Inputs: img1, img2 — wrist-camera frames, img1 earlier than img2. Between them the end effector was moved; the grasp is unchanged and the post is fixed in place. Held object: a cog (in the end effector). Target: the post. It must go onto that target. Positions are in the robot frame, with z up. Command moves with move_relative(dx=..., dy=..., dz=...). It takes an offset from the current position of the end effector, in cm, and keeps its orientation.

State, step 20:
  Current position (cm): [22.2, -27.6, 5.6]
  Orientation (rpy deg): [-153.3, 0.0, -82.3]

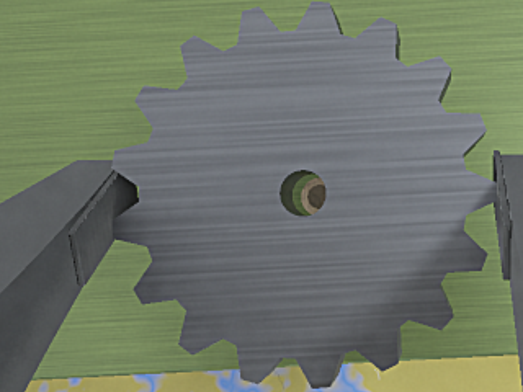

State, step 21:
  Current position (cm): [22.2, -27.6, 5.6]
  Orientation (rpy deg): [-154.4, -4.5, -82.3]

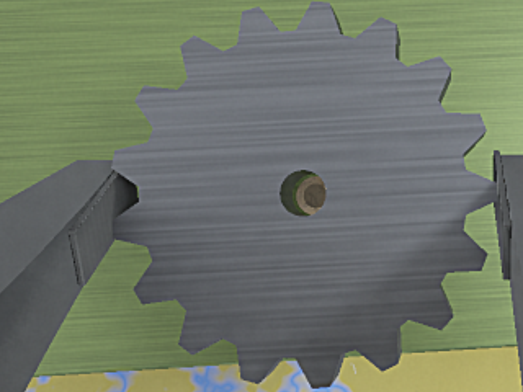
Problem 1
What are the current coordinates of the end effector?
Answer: [22.2, -27.6, 5.6]
